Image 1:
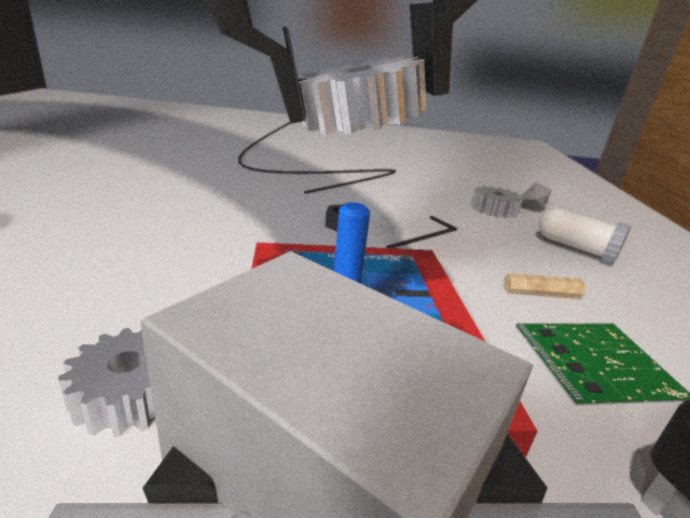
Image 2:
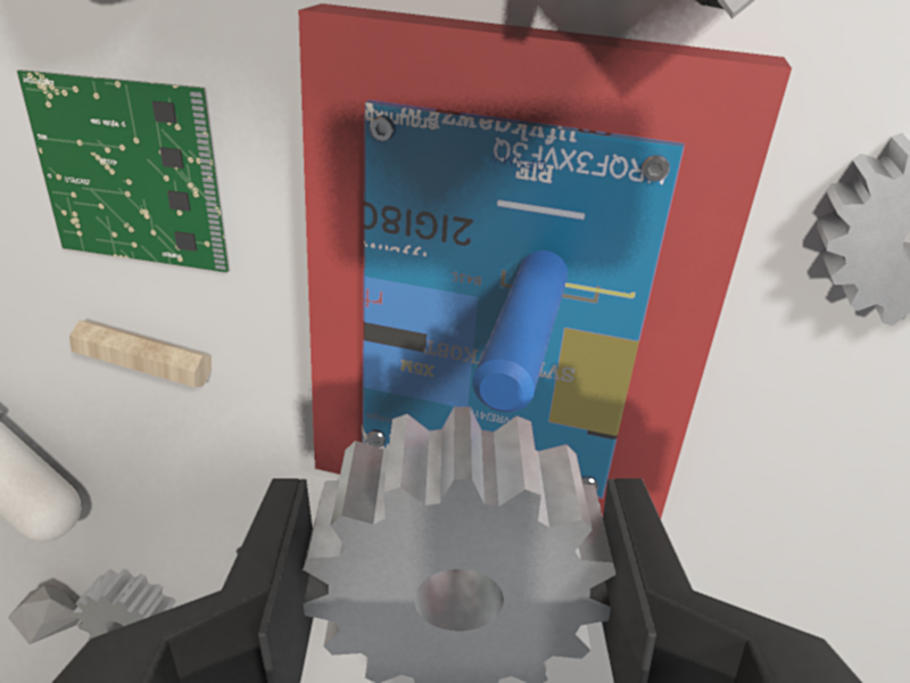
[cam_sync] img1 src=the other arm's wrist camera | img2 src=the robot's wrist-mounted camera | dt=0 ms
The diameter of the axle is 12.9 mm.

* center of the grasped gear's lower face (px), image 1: (364, 115)
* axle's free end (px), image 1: (355, 206)
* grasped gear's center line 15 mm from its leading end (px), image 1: (358, 73)
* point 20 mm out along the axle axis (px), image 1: (360, 157)
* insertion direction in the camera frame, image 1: [-0.09, 0.88, 0.47]
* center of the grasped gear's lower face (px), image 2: (458, 521)
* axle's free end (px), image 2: (501, 391)
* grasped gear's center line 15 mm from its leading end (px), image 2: (459, 593)
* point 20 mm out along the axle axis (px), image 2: (479, 452)
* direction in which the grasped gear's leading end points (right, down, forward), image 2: [0.00, -0.50, 0.86]
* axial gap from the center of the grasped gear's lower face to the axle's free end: 35.1 mm
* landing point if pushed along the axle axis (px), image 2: (500, 403)
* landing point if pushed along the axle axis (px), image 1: (354, 203)
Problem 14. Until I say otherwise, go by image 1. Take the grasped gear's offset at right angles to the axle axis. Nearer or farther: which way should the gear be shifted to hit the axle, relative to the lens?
Nearer
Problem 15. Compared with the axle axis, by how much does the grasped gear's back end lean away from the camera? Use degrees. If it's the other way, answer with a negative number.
-3
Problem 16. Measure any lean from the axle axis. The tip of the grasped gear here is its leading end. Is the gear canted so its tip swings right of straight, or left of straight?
Right
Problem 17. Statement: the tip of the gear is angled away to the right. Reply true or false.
true
